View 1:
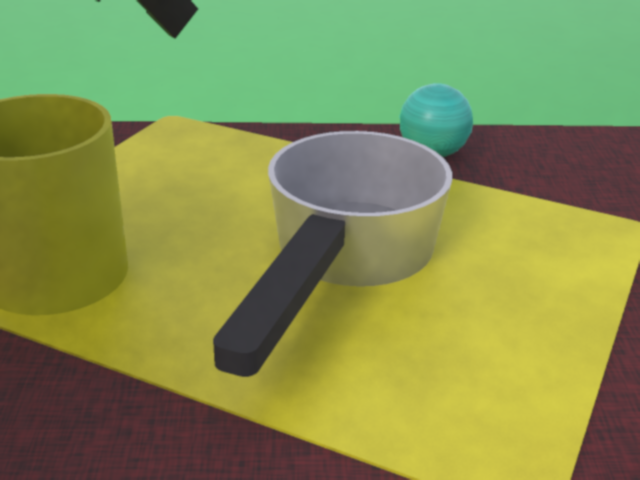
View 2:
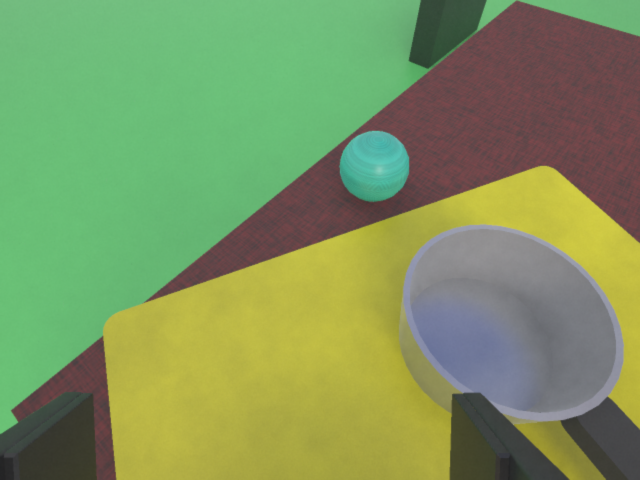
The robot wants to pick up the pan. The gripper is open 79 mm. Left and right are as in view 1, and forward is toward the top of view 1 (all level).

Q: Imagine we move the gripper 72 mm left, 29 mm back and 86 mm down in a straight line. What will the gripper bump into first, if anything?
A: The mug
